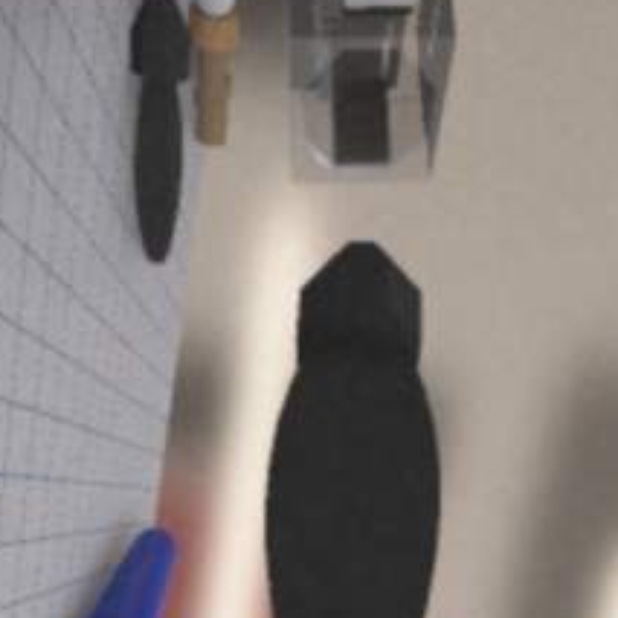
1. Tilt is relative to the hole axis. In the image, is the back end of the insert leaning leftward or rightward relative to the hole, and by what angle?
Leftward, 4°
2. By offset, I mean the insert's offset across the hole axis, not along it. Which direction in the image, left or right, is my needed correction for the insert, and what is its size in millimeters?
Right, 2.2 mm
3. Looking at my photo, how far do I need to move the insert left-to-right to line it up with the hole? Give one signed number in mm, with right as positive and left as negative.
+2.2 mm
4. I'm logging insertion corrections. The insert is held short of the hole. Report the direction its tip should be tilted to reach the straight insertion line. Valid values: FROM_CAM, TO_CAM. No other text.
TO_CAM
